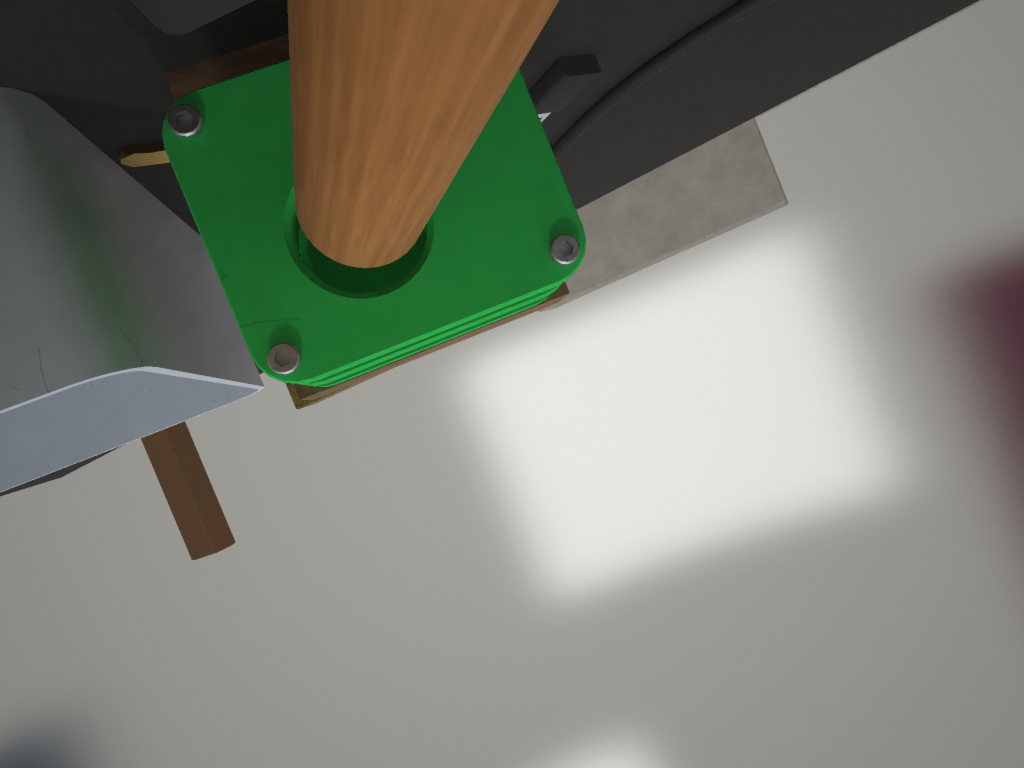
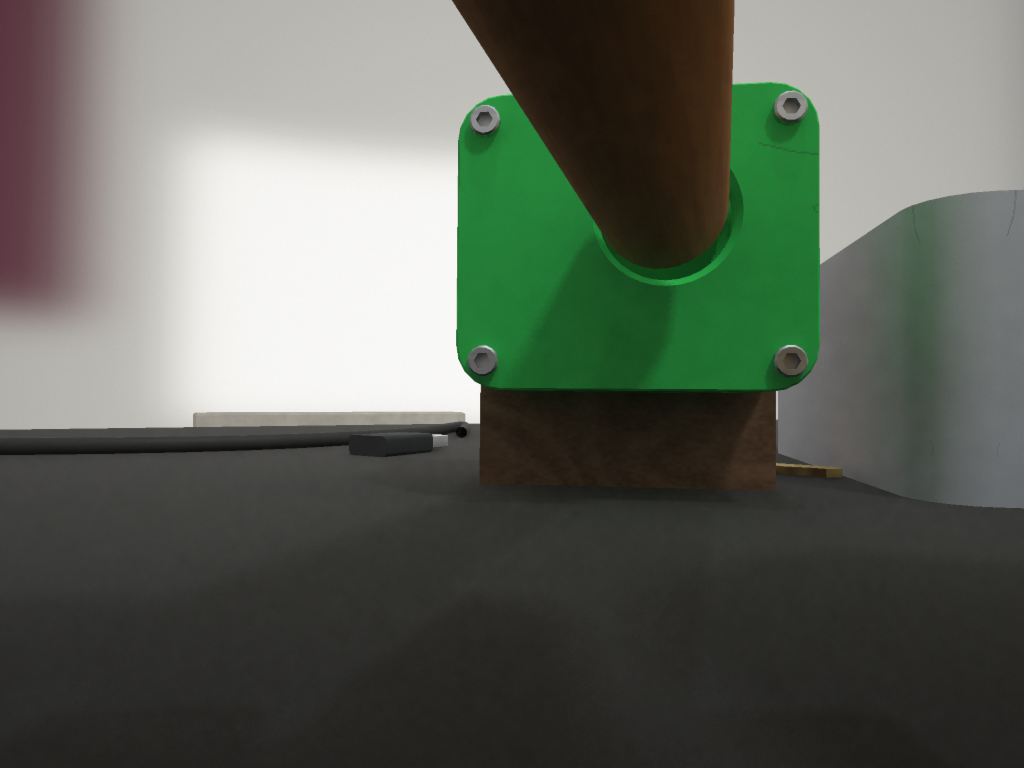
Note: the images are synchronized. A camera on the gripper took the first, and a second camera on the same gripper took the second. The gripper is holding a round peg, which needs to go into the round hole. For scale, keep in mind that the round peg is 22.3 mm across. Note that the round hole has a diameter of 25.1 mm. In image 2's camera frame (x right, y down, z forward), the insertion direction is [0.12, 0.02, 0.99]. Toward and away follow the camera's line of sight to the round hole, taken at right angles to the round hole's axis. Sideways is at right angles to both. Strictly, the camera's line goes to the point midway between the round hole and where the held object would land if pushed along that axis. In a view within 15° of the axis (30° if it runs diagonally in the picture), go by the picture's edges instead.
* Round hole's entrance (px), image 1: [359, 224]
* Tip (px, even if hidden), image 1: [360, 208]
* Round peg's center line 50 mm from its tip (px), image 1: [400, 56]
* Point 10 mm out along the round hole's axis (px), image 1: [353, 209]
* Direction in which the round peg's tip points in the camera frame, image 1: [-0.30, 0.07, 0.95]
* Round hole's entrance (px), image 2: [666, 211]
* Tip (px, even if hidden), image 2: [663, 209]
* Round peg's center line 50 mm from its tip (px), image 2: [622, 64]
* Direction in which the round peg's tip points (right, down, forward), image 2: [0.30, 0.05, 0.95]
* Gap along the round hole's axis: 5.5 mm
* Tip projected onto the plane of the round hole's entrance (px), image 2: [659, 217]
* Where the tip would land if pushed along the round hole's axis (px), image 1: [363, 217]

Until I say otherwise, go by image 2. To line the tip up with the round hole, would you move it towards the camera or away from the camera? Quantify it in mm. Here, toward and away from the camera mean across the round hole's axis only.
Away, 1.4 mm

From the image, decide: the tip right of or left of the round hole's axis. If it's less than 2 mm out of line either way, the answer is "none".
none

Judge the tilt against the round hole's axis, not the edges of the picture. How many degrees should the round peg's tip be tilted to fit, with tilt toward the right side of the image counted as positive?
-11°

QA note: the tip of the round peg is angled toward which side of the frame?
Right
